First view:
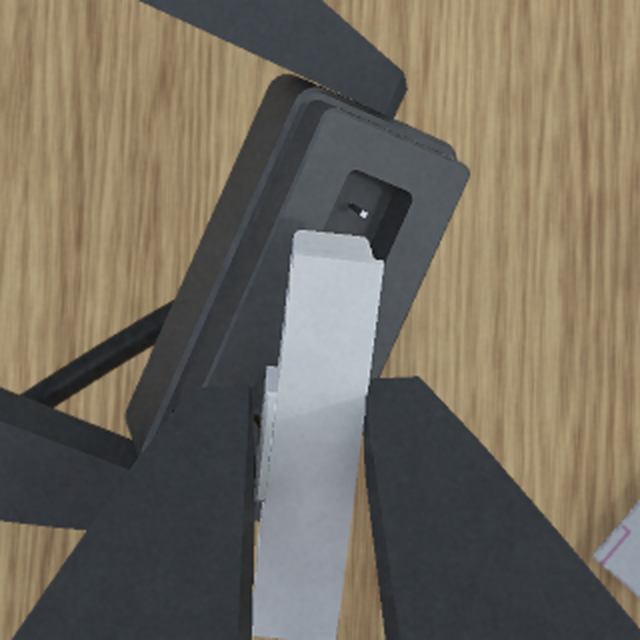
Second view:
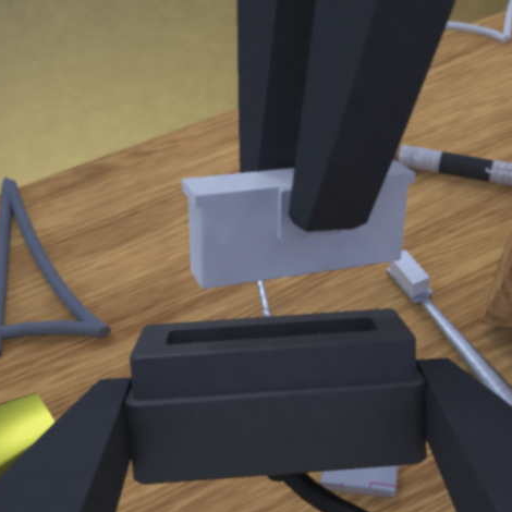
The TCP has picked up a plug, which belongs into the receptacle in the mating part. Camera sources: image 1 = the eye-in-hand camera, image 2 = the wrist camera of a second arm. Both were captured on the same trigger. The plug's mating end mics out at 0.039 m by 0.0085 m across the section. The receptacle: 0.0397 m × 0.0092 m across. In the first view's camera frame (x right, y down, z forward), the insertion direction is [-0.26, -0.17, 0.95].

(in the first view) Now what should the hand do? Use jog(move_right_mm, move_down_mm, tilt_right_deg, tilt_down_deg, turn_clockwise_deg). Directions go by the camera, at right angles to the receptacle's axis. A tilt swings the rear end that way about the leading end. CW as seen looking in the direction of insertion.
jog(4.2, -4.3, 14, 2, 18)
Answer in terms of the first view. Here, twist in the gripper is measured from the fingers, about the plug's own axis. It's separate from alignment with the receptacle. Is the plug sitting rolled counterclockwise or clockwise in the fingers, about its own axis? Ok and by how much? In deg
Clockwise, 9°
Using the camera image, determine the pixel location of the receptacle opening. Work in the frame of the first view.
[318, 327]
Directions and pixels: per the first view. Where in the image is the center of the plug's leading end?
[311, 399]
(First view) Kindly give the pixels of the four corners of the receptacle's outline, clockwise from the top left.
[350, 167], [415, 194], [286, 483], [220, 461]
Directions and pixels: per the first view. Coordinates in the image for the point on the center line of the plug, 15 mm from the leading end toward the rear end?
[314, 445]
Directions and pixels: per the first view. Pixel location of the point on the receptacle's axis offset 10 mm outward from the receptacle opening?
[340, 352]
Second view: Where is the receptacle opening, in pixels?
[271, 330]
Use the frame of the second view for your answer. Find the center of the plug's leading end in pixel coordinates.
[298, 265]
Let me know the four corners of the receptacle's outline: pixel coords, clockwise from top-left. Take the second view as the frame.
[169, 330], [370, 316], [379, 330], [164, 344]
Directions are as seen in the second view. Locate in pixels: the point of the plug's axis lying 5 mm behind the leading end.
[299, 240]
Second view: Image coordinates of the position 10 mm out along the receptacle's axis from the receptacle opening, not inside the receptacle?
[268, 279]
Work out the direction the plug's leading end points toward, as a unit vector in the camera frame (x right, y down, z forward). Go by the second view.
[-0.02, 0.91, 0.42]
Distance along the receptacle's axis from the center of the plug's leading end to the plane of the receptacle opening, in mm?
12.7 mm
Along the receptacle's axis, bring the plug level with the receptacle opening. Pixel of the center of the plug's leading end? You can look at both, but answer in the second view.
[301, 331]
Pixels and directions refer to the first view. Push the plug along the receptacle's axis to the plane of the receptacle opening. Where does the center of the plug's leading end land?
[285, 364]
